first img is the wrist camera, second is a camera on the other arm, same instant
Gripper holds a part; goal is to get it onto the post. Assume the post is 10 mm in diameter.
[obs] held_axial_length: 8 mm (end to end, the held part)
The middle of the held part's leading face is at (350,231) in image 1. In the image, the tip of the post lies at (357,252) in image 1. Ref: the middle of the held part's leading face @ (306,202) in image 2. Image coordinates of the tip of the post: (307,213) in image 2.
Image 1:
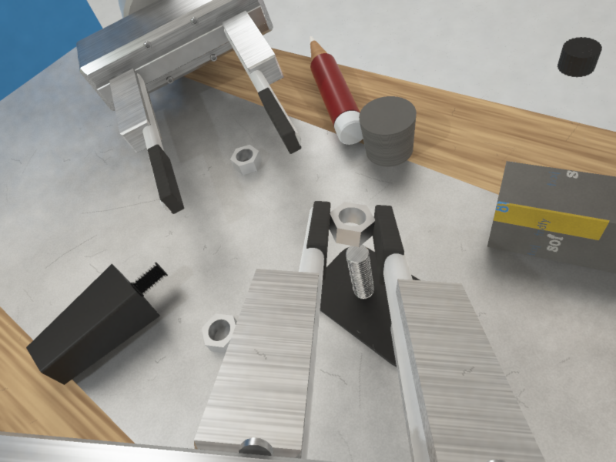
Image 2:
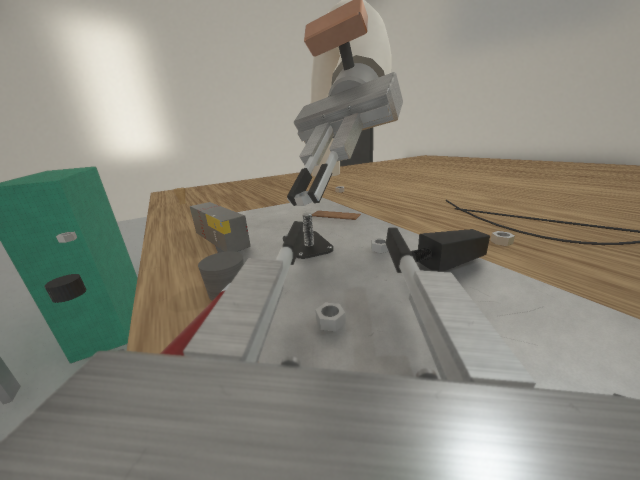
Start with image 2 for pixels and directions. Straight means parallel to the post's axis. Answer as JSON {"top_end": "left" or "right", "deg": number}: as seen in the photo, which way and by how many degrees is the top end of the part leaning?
{"top_end": "left", "deg": 15}

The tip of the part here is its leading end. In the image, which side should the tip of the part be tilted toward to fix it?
Left

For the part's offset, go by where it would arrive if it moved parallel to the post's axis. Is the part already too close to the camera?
Yes
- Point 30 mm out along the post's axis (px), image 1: (349,209)
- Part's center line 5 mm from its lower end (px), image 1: (351,222)
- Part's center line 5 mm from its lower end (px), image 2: (304,197)
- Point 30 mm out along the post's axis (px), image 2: (304,183)
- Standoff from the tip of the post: 12.3 mm
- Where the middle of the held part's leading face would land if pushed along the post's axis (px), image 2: (307,214)
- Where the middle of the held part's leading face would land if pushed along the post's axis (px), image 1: (353,248)

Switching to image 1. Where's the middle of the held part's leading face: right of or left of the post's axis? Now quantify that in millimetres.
Left, 1.1 mm
